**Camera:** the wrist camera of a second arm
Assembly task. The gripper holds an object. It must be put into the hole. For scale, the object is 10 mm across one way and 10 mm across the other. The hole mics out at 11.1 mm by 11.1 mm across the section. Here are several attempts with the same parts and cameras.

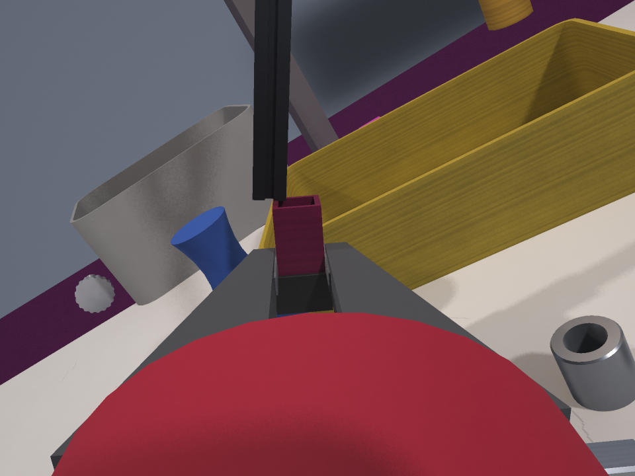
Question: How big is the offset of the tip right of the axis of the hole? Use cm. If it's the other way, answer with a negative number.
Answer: -0.8

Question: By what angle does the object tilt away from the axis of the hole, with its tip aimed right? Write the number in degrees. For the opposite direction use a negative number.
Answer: -7

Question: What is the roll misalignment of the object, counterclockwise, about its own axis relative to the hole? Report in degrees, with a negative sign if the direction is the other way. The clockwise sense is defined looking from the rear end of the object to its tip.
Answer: 1

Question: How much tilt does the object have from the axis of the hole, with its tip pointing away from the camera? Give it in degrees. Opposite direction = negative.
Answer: -2

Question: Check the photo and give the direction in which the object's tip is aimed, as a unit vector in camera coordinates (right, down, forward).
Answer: [-0.04, 0.96, 0.26]

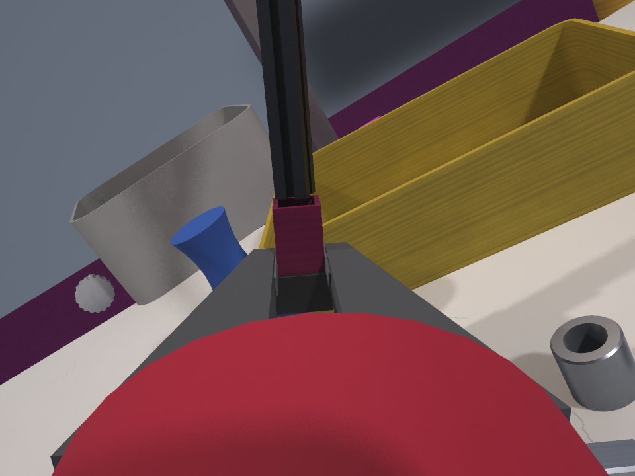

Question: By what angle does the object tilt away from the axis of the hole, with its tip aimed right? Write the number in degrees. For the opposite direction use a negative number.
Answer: 0

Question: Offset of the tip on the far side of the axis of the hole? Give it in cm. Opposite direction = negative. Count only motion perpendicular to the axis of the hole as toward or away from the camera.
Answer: 0.1

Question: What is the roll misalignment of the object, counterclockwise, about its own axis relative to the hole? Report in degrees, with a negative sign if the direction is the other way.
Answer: -18

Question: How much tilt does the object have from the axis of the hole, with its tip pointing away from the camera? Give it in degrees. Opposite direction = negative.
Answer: -1

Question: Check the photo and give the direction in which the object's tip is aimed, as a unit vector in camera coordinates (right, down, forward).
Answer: [0.07, 0.95, 0.29]

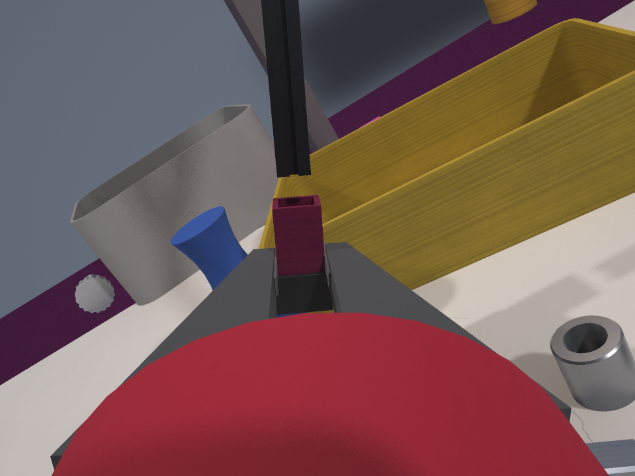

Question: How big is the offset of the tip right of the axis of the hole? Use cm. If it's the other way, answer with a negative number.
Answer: 0.0

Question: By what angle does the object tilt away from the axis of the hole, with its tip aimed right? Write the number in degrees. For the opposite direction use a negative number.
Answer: 0

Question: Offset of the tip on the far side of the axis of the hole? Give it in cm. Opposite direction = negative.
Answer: 0.0

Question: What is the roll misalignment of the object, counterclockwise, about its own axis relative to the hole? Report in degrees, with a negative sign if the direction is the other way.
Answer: 0

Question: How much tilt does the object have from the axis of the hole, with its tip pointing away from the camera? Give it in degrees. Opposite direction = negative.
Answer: 0

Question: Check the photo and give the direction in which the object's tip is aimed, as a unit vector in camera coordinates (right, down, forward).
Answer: [0.07, 0.95, 0.30]

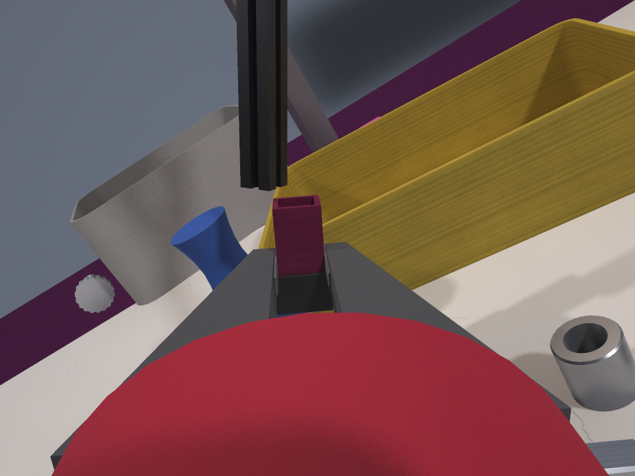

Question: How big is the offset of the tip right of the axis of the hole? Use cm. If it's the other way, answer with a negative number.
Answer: -0.9

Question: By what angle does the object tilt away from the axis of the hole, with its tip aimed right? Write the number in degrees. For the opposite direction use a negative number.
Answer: -5

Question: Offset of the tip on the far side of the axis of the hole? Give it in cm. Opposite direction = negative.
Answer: -0.3

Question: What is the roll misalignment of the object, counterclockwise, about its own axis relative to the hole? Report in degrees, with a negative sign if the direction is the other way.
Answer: -31

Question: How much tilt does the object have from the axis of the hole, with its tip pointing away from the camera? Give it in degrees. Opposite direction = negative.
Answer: 0

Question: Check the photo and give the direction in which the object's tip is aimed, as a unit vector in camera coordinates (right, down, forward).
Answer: [-0.02, 0.95, 0.30]

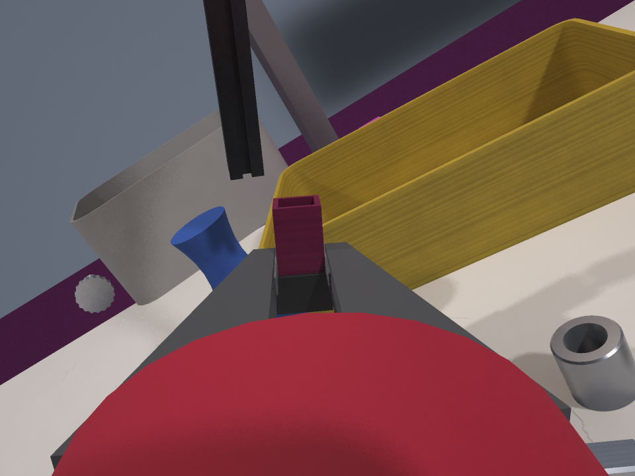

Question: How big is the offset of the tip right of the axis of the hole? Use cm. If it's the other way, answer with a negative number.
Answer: -1.4

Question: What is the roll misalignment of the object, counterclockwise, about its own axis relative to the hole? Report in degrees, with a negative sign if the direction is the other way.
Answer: 9

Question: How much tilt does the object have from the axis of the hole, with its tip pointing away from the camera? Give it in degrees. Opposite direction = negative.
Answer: 17

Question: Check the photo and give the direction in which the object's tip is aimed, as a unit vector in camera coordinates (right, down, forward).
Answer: [0.04, 0.83, 0.56]

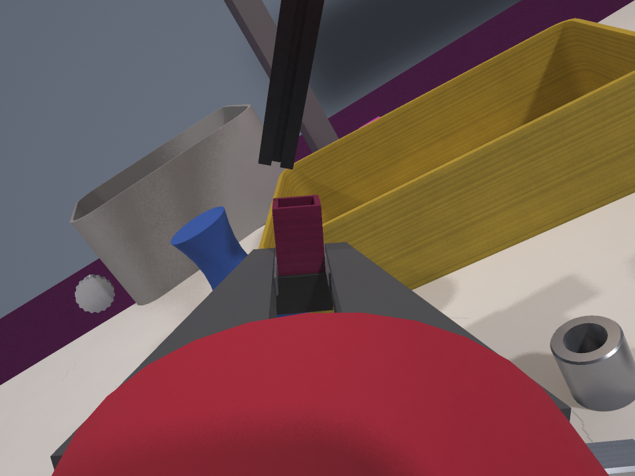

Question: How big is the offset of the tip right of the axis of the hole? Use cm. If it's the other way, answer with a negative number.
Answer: -0.5

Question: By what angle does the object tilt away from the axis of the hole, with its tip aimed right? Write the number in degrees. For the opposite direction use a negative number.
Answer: -13

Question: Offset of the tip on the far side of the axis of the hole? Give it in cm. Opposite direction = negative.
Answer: -0.4

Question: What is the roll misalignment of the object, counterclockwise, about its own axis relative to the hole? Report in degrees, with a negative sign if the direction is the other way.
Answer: -3

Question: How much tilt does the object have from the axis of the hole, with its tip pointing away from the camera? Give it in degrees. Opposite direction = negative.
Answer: 22

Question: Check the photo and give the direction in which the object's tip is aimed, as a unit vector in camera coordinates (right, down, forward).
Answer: [-0.19, 0.78, 0.60]

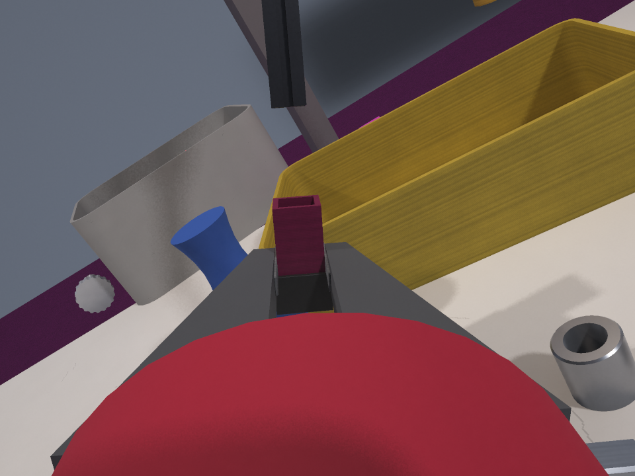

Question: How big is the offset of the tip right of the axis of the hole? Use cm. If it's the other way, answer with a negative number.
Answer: 0.0

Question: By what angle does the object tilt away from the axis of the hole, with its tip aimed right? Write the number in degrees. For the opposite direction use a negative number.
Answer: 0

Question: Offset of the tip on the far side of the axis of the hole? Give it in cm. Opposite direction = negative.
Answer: 0.0

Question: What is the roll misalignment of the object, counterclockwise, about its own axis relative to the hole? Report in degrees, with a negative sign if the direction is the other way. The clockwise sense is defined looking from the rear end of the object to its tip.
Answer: 2

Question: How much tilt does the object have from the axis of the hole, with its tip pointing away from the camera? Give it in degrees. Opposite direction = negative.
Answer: -5

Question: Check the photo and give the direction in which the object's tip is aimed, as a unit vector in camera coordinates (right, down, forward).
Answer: [0.08, 0.97, 0.22]

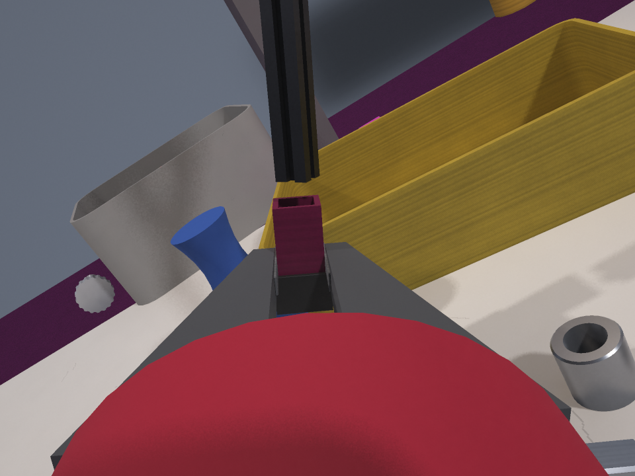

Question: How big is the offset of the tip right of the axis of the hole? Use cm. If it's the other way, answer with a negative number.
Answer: 0.1

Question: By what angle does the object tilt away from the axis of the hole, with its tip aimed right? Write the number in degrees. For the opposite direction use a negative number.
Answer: 0

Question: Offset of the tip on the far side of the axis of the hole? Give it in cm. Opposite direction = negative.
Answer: -0.1

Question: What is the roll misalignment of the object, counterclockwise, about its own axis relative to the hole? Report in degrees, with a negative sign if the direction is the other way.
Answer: -27

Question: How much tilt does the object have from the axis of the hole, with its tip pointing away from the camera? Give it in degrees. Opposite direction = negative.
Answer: 0

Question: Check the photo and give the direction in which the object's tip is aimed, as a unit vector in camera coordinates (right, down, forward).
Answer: [0.07, 0.95, 0.30]
